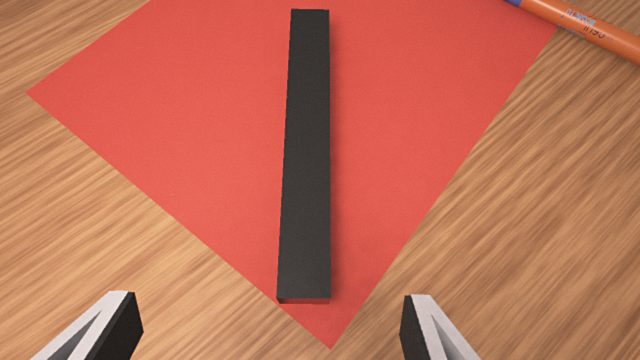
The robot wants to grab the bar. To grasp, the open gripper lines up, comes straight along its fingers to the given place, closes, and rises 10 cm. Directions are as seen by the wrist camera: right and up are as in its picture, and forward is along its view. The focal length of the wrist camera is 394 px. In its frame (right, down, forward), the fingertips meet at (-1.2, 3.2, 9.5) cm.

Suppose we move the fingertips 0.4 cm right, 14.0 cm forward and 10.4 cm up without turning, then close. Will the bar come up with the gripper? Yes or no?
No

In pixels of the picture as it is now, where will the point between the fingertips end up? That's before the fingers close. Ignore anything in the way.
(307, 59)

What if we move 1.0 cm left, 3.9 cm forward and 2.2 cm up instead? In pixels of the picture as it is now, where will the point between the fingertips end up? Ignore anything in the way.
(257, 210)

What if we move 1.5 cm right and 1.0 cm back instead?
(336, 329)

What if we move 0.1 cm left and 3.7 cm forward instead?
(283, 275)

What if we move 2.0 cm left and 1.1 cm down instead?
(187, 358)
